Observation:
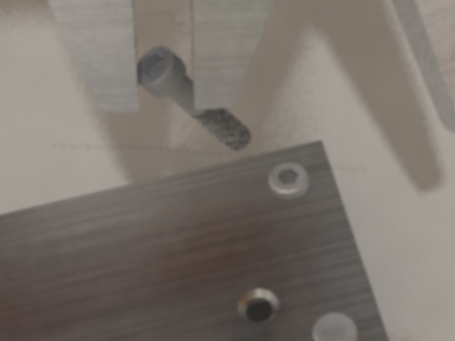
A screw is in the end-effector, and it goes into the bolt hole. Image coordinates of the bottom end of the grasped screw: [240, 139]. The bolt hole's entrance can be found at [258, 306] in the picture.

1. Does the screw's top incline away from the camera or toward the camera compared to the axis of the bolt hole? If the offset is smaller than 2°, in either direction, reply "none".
toward

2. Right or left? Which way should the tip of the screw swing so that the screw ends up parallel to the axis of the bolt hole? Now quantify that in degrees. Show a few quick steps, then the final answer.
Tip at [240, 139]
10 mm back along its center line: [190, 97]
If it were straight, that would be at [229, 78]
The difference has a component of 42.0 px left
At about 9.7 px/mm, that's 42.0 / 9.7 = 4.3 mm
Its top leans asin(4.3 / 10) = 25° that way, so its tip points right
=> left, 25°

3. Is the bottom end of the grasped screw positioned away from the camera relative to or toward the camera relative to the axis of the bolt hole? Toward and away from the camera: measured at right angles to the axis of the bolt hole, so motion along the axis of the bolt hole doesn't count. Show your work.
Tip at [240, 139], bolt hole at [258, 306]
Gap along the axis ≈ 16.0 mm
Pushed straight in, it lands at [255, 225]
Its miss has a component of 79.7 px away from the camera
Scale that way ≈ 7.27 px/mm
Offset = 79.7 / 7.27 = 11.0 mm
=> away

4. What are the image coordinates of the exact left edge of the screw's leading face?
[228, 145]

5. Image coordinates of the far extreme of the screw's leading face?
[238, 128]

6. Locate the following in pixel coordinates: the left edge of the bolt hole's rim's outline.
[244, 308]

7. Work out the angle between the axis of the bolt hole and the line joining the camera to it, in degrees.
33°

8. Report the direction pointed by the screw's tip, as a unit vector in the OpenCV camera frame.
[0.55, 0.47, 0.69]

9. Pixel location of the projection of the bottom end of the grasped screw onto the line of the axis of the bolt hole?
[242, 222]

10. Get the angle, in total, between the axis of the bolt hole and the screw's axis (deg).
26°
